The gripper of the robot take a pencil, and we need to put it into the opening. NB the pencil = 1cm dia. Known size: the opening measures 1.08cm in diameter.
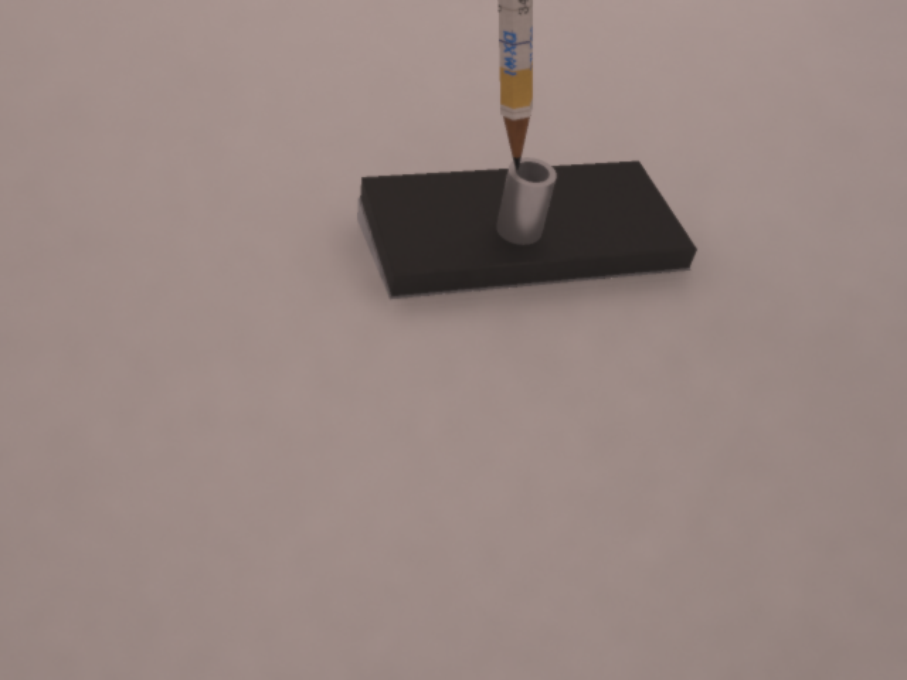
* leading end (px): (517, 168)
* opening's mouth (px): (532, 171)
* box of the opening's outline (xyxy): [515, 161, 549, 182]
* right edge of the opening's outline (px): (549, 175)
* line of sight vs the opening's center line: 55 deg
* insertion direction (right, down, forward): [-0.13, 0.68, 0.72]
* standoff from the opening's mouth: 0 mm
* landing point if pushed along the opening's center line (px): (516, 169)

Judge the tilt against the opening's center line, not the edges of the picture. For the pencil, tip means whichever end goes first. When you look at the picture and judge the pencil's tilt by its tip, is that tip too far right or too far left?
The tip is too far right.

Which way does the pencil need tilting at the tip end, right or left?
Left

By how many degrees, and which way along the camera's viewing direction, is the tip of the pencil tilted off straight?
2° toward the camera

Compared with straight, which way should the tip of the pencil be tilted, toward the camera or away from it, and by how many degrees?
Away from the camera, 2°
